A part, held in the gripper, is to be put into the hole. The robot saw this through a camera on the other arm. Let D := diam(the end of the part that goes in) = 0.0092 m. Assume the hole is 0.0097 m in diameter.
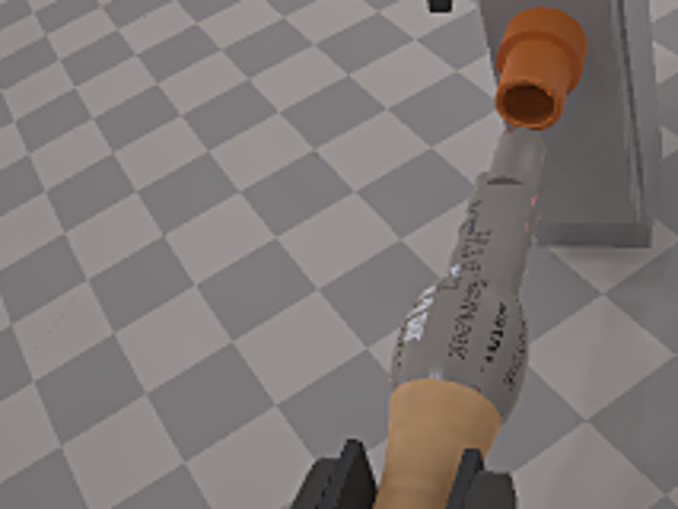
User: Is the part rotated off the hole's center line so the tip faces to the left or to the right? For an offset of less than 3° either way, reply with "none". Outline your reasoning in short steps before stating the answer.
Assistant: Tip at [522, 145]
50 mm back along its center line: [462, 352]
If it were straight, that would be at [465, 359]
The difference has a component of 4.5 px to the left
At about 6.59 px/mm, that's 4.5 / 6.59 = 0.7 mm
Its rear end leans asin(0.7 / 50) = 1° that way, so its tip points to the right
=> none
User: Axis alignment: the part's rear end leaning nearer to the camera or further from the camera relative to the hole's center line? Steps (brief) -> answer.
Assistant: Tip at [522, 145]
50 mm back along its center line: [462, 352]
If it were straight, that would be at [465, 359]
The difference has a component of 6.2 px nearer to the camera
At about 3.8 px/mm, that's 6.2 / 3.8 = 1.6 mm
Its rear end leans asin(1.6 / 50) = 2° that way, so its tip points further from the camera
=> nearer
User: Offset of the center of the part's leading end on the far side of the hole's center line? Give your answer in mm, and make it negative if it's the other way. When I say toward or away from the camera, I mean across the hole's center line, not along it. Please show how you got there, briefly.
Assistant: Tip at [522, 145], hole at [528, 106]
Gap along the axis ≈ 6.1 mm
Pushed straight in, it lands at [527, 124]
Its miss has a component of 17.7 px further from the camera
Scale that way ≈ 4.01 px/mm
Offset = 17.7 / 4.01 = 4.4 mm
=> +4.4
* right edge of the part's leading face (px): [544, 151]
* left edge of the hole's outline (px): [503, 99]
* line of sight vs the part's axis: 41°
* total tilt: 2°
